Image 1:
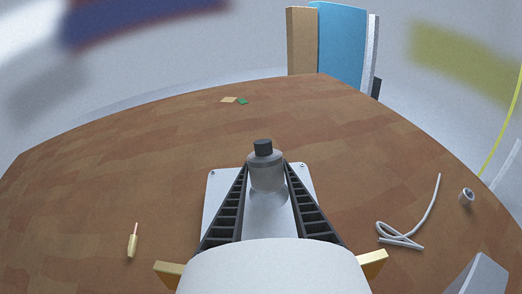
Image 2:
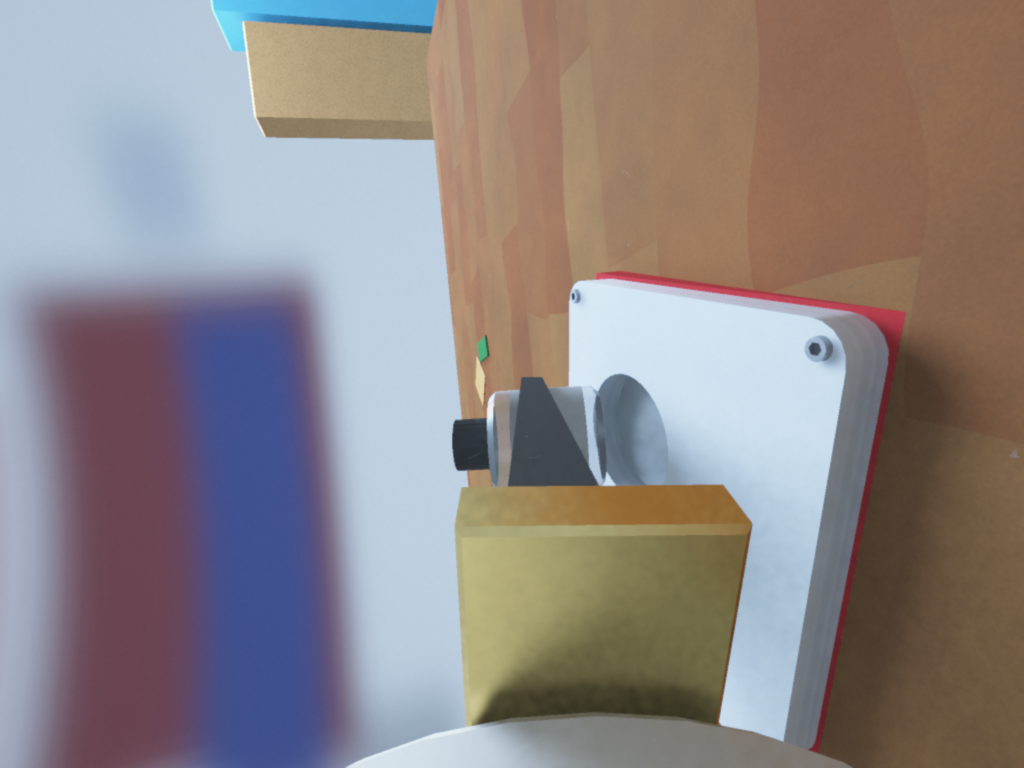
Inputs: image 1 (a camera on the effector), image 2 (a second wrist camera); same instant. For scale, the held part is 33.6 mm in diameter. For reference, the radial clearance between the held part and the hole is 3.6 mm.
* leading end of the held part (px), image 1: [268, 186]
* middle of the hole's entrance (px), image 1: [269, 193]
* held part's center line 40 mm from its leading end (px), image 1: [263, 148]
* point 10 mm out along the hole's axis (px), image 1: [268, 187]
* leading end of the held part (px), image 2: [600, 437]
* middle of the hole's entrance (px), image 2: [626, 436]
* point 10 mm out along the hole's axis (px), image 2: [599, 442]
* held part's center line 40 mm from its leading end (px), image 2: [477, 444]
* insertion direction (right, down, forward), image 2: [0.92, -0.14, 0.36]
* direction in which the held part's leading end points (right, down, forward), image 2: [1.00, -0.07, -0.07]
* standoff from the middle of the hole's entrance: 7.6 mm
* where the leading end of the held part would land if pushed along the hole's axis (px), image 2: [620, 432]
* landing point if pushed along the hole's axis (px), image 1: [268, 190]
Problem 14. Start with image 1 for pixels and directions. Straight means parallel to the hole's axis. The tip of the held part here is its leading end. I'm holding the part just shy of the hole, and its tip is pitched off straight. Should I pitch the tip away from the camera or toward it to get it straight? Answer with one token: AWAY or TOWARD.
AWAY
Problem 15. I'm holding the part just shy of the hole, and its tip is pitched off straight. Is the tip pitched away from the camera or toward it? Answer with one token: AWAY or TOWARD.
TOWARD
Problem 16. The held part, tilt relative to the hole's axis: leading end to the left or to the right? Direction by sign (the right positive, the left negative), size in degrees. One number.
5
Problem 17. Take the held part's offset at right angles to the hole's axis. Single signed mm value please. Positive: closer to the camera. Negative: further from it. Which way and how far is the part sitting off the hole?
-3.4
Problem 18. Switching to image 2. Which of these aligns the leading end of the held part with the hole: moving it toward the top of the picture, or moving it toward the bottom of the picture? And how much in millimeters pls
down, 1.5 mm
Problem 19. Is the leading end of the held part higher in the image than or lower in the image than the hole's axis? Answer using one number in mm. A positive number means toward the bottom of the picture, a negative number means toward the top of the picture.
-1.5
